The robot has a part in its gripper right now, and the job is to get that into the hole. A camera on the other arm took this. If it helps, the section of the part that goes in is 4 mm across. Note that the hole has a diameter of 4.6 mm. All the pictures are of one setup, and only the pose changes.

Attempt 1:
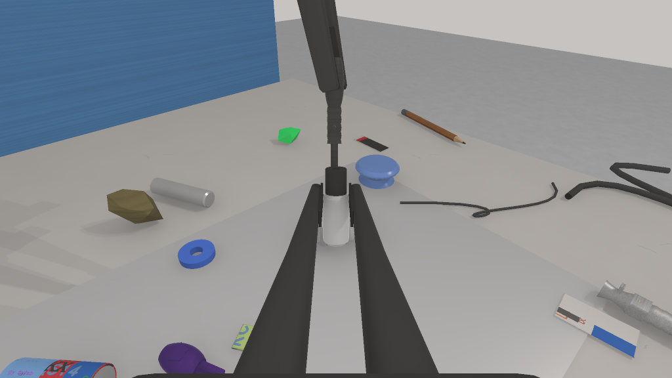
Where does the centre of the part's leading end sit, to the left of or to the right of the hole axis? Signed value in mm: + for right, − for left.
-0.9
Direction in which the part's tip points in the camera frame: [0.00, 0.96, 0.27]

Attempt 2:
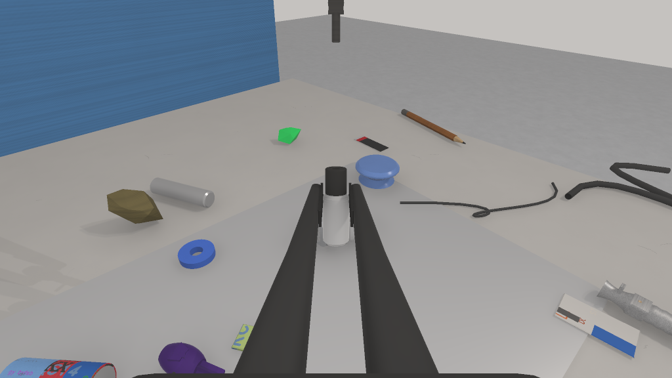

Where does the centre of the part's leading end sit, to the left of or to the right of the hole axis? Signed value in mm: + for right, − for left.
0.0
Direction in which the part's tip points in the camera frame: [0.00, 0.96, 0.27]

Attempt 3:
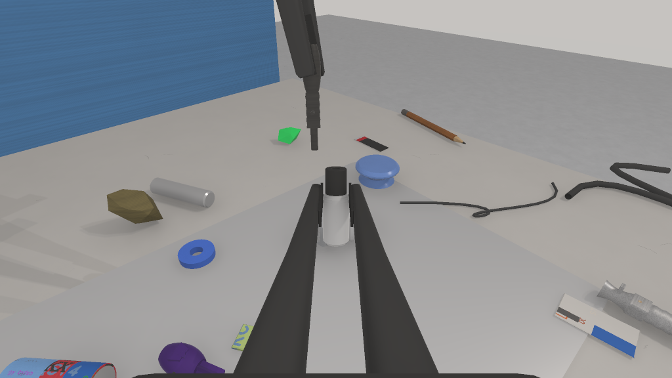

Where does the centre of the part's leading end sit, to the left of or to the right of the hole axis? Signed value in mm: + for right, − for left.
-11.7
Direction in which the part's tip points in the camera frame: [0.02, 0.94, 0.34]

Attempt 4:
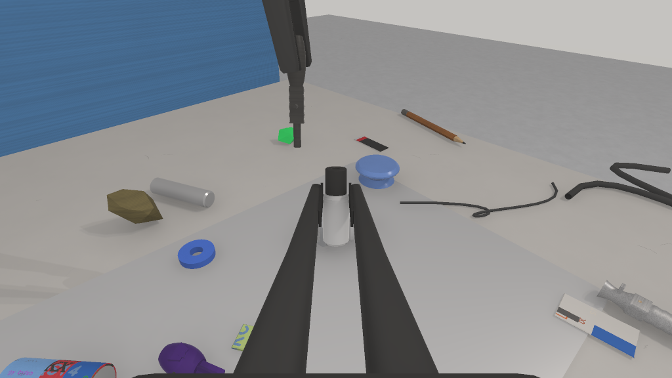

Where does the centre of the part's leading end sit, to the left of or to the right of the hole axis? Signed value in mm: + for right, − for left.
-20.7
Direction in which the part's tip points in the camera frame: [-0.01, 0.97, 0.25]

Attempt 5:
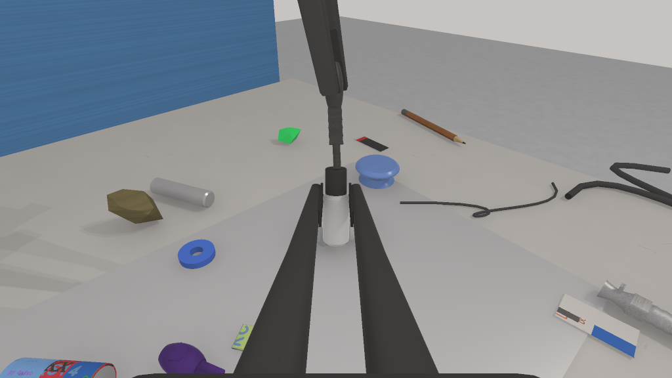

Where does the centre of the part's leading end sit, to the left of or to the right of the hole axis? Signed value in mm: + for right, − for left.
0.7
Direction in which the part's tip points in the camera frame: [0.04, 1.00, -0.04]

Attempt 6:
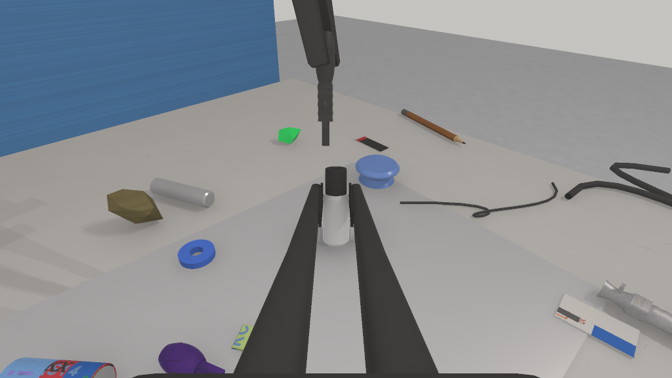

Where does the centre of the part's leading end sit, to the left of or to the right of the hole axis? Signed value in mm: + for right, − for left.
-5.4
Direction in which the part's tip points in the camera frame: [0.00, 0.96, 0.27]

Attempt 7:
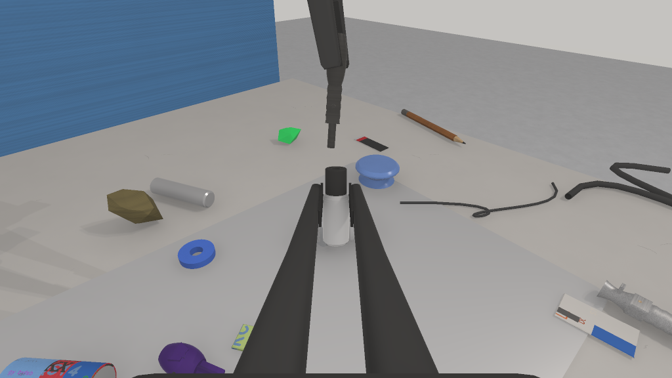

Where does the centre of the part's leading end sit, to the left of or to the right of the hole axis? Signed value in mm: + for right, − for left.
-2.7
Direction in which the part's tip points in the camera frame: [-0.07, 0.96, 0.26]

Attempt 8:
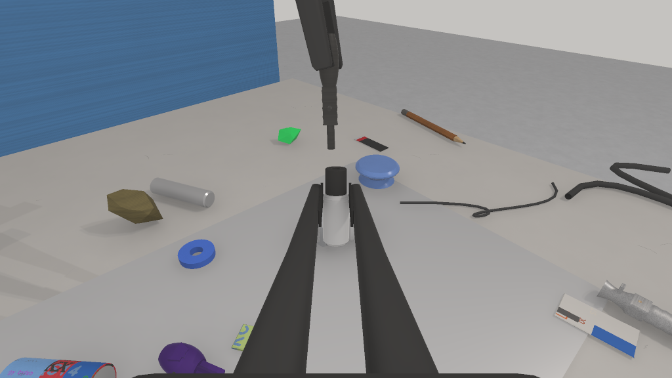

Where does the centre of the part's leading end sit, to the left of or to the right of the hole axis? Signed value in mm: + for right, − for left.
-2.5
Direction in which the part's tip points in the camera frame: [0.03, 0.94, 0.33]
